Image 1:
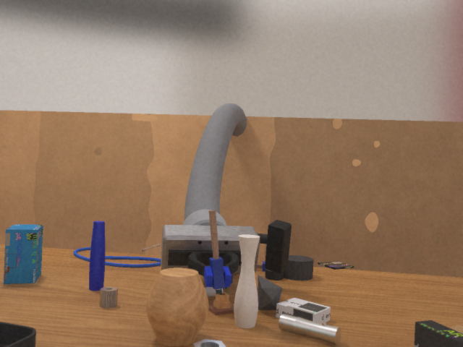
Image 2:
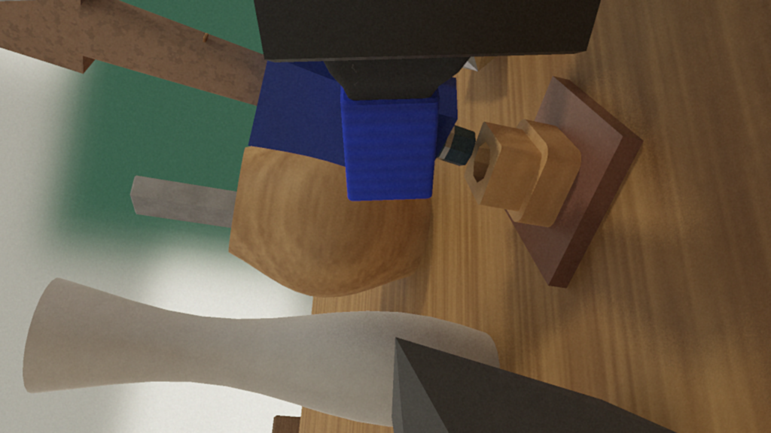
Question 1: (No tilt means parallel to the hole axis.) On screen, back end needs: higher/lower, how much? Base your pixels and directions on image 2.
Lower, 7°

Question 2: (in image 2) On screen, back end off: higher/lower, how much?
Higher, 7°

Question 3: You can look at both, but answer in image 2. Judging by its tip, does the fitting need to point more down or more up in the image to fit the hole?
up

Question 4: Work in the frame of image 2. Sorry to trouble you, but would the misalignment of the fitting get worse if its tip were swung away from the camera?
No

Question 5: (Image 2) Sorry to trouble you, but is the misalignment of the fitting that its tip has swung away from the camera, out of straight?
No

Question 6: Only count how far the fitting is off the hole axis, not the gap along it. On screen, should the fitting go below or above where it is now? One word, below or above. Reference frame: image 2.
below

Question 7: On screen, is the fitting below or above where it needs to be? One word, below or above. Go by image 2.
above

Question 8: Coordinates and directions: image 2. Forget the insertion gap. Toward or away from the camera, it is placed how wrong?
Too far away from the camera
